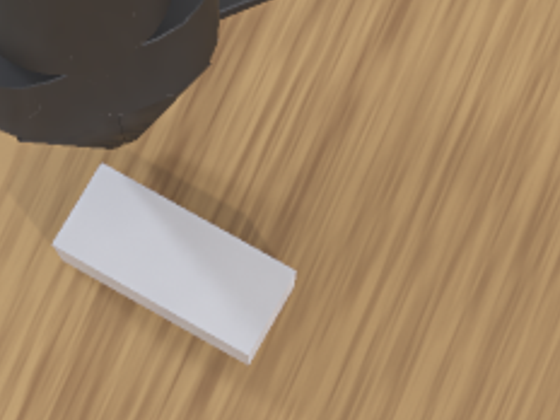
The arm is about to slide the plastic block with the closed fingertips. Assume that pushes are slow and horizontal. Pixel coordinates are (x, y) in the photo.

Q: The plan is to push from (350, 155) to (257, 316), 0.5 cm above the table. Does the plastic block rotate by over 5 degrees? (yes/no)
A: yes
